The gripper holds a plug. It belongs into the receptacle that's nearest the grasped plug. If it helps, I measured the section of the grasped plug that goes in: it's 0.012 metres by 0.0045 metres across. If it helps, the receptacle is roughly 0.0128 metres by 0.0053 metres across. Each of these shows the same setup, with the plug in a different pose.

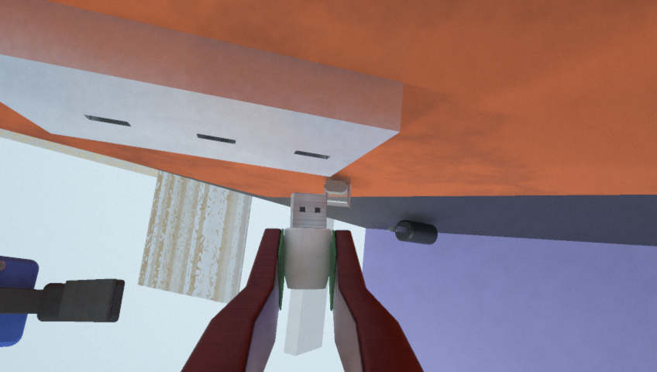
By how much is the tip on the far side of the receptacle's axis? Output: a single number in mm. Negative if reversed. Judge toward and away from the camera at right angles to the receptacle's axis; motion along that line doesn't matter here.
-1.6
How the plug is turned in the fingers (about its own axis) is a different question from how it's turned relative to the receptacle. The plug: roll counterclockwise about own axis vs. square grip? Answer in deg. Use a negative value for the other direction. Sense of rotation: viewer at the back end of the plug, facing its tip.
-12.5
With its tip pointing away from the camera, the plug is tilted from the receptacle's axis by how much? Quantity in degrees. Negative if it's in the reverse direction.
-0.5
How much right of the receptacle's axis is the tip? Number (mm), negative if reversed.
0.4
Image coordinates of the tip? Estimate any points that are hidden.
[308, 194]
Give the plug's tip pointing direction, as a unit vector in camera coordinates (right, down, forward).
[0.02, -0.99, 0.16]

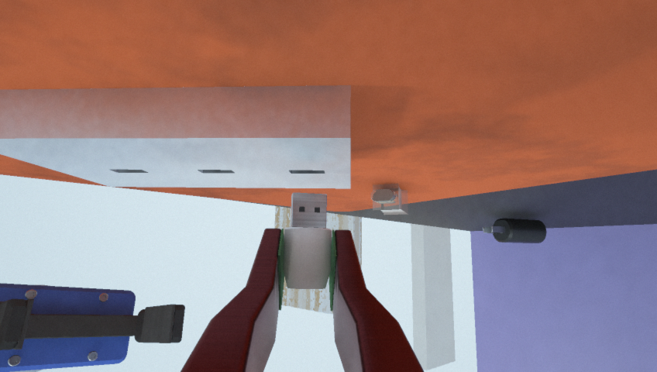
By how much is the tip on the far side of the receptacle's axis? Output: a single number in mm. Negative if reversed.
-2.2
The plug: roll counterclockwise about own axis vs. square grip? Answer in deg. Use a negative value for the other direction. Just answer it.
-8.2
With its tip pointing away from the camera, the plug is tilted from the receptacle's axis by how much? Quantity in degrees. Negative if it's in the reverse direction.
-0.3
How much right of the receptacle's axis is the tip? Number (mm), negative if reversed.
1.0
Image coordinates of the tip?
[309, 194]
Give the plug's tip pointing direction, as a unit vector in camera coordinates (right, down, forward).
[0.02, -0.98, 0.18]

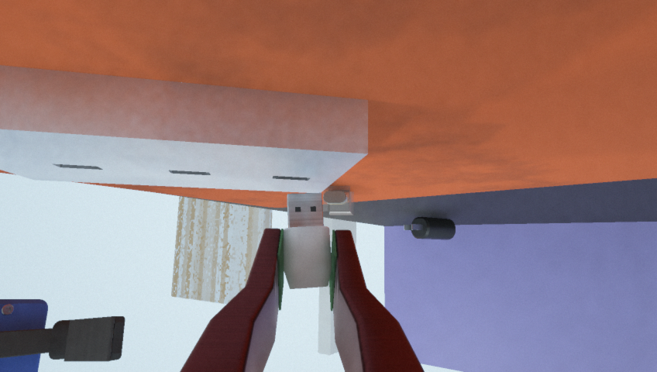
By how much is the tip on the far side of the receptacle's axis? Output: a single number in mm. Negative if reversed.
3.1
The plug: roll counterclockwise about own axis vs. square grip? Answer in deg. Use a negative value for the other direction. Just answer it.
-6.3
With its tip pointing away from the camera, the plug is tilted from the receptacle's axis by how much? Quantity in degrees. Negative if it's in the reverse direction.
3.9
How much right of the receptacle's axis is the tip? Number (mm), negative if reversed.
4.7
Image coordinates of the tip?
[304, 194]
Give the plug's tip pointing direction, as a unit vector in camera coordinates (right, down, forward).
[-0.06, -0.97, 0.22]

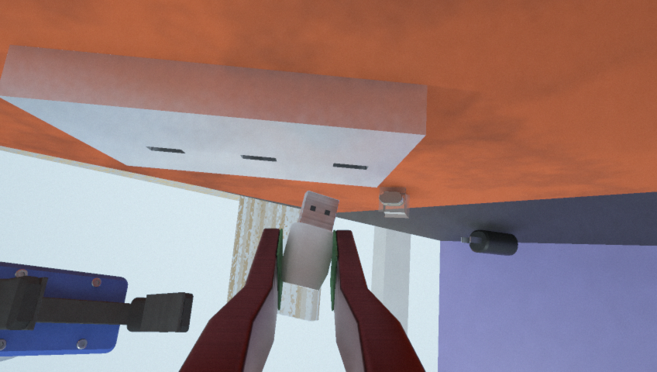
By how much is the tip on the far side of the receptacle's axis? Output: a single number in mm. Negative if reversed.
-1.2
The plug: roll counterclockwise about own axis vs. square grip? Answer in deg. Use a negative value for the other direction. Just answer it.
-13.7
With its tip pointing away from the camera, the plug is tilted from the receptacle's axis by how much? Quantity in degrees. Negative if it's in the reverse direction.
5.7
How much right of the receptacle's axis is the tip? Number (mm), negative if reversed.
-9.3
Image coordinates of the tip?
[322, 196]
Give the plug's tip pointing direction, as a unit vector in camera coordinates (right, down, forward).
[0.23, -0.93, 0.28]

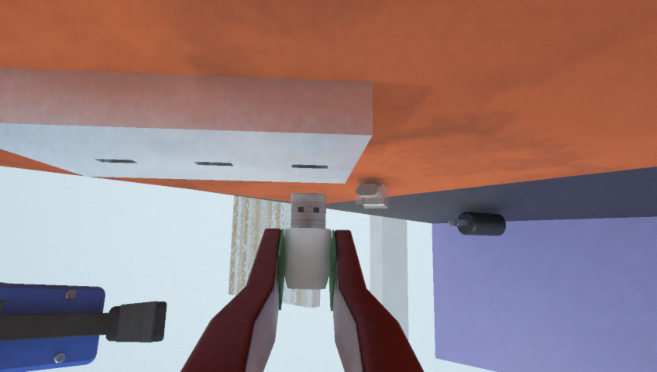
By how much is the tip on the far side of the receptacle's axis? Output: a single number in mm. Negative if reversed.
0.0
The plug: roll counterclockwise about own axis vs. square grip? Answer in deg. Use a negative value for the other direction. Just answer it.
0.0
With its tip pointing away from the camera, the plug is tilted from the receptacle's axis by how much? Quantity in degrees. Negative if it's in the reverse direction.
0.0
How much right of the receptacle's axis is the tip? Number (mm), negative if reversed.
0.0
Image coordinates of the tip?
[308, 194]
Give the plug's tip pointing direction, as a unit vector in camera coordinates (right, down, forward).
[0.02, -0.99, 0.16]
